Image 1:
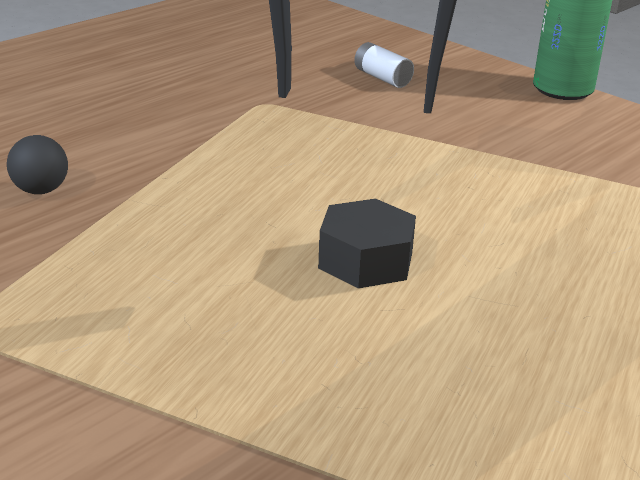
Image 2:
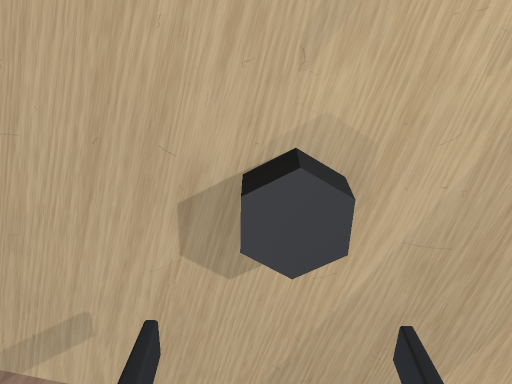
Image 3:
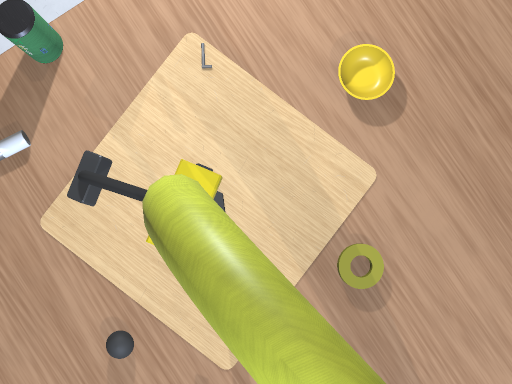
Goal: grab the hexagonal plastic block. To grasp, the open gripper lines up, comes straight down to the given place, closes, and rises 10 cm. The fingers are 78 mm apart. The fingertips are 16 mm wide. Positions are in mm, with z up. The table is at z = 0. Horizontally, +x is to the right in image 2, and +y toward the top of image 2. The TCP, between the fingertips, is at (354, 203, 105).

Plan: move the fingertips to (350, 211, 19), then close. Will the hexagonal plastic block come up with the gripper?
No.

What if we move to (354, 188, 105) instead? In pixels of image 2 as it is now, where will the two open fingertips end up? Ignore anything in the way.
(163, 371) and (389, 376)

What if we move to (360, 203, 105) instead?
(178, 338) and (415, 343)
